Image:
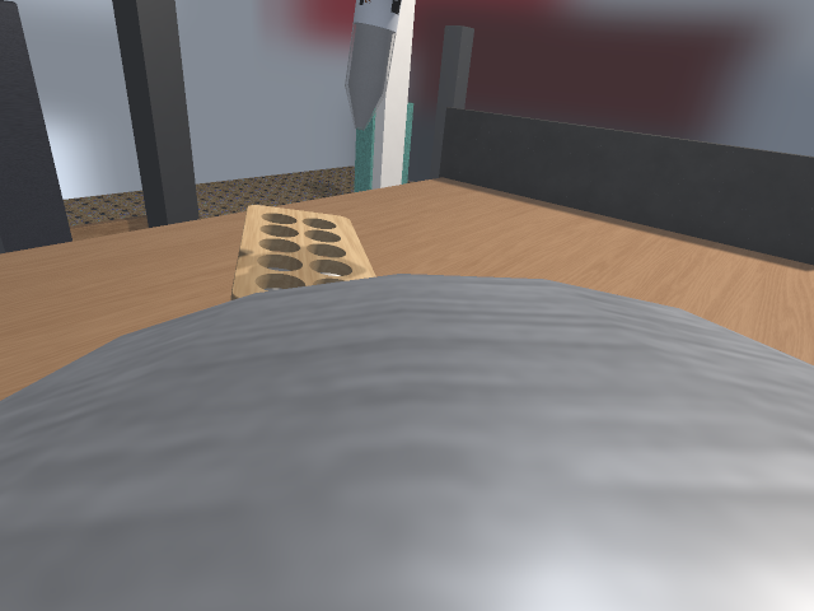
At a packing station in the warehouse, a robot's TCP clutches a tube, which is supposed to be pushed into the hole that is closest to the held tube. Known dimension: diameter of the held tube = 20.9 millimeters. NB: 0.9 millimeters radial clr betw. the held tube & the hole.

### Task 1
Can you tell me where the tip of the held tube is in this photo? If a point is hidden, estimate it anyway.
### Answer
(359, 129)

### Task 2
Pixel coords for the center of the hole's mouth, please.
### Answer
(326, 250)

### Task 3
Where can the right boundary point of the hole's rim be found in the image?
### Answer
(346, 253)

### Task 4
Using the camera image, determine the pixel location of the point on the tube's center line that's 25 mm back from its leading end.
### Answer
(367, 76)

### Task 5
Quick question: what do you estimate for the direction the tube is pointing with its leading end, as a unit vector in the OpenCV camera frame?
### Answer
[-0.20, 0.89, 0.41]

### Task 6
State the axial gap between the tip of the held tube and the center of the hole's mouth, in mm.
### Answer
67.7

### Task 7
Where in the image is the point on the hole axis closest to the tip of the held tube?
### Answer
(343, 126)

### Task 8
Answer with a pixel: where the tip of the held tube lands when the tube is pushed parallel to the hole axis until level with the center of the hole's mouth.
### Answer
(340, 251)

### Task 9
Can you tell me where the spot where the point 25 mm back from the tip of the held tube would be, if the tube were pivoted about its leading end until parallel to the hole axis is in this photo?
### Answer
(367, 76)

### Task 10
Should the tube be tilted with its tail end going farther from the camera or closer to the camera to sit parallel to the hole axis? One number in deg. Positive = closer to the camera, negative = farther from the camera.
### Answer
0
